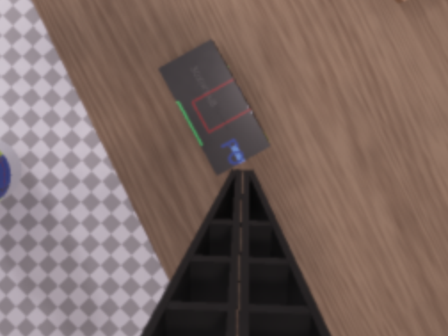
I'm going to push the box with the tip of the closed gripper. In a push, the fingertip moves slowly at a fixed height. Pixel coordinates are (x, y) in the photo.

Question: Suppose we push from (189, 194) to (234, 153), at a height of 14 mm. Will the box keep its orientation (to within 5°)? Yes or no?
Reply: No
